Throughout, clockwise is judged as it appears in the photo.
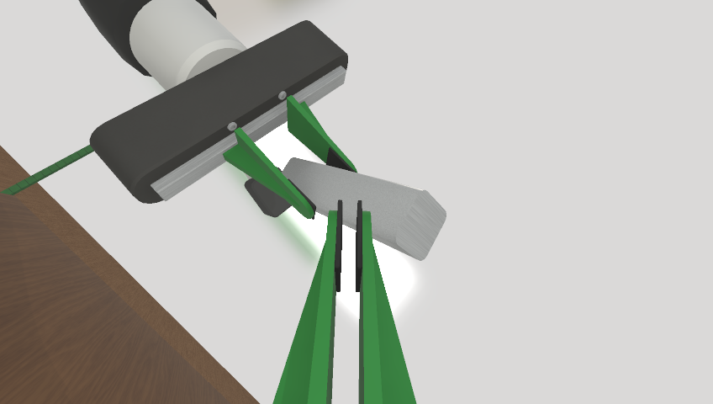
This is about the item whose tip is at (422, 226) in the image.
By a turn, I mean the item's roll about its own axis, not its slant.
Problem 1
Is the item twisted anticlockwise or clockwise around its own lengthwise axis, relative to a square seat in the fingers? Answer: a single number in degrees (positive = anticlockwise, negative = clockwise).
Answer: +22
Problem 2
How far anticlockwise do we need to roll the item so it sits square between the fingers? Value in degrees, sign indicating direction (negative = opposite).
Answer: -22
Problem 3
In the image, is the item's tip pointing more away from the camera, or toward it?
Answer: toward
